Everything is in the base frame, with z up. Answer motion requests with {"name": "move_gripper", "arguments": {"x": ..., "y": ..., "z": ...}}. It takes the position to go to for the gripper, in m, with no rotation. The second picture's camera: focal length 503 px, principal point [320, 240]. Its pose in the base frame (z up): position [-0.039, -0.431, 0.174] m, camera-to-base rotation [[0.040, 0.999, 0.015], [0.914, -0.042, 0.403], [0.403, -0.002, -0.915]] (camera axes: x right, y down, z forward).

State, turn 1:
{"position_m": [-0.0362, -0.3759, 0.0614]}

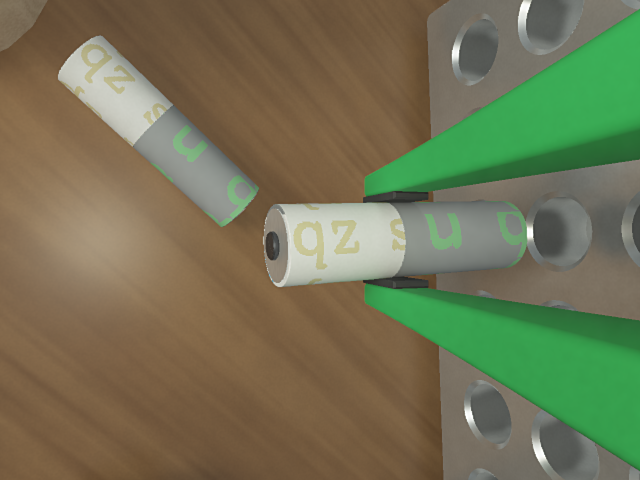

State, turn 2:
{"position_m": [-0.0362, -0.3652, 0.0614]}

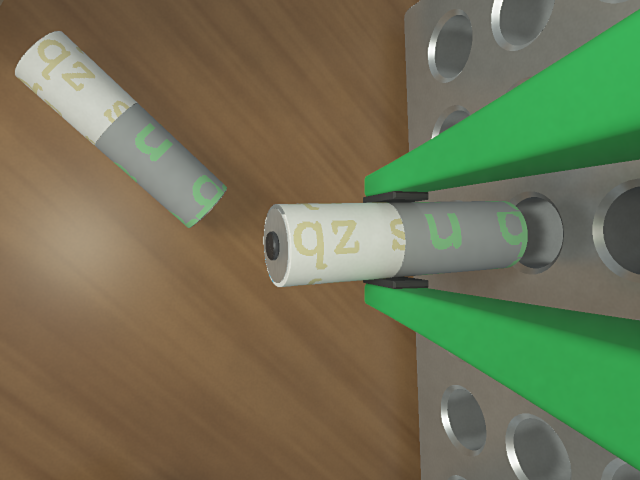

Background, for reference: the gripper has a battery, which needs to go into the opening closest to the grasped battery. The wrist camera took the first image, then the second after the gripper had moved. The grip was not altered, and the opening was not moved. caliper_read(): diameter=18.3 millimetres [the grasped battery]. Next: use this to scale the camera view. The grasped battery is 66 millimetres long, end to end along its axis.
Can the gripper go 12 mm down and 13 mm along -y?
{"name": "move_gripper", "arguments": {"x": -0.0362, "y": -0.3782, "z": 0.0494}}
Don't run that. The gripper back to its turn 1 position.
{"name": "move_gripper", "arguments": {"x": -0.0362, "y": -0.3759, "z": 0.0614}}
